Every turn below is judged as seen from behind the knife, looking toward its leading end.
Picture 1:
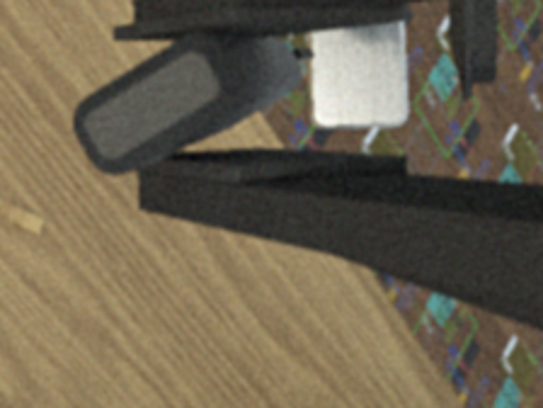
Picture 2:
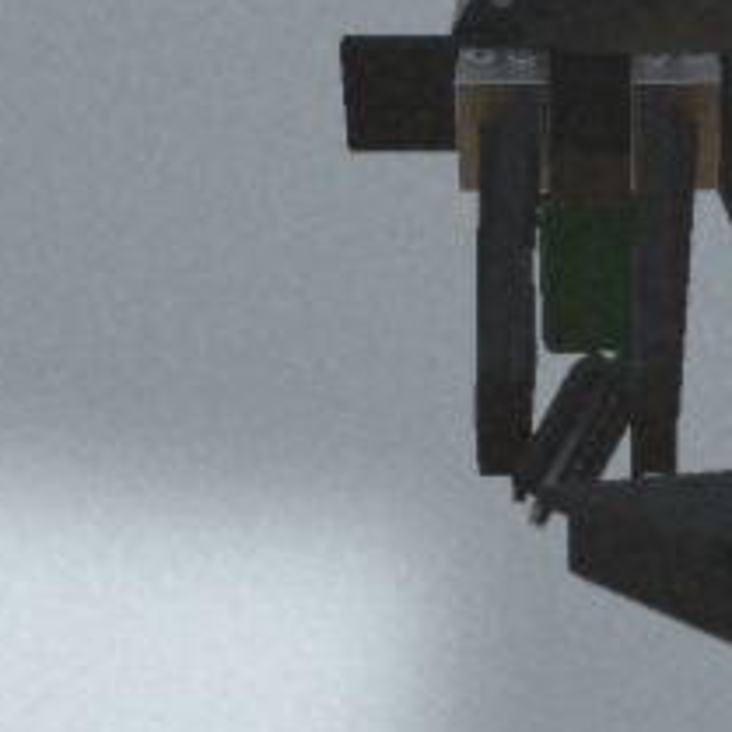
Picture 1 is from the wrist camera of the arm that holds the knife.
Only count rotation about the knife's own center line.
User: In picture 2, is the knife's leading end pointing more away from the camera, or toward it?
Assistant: toward
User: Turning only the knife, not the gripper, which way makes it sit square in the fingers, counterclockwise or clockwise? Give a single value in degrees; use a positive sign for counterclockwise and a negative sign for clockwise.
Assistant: -29
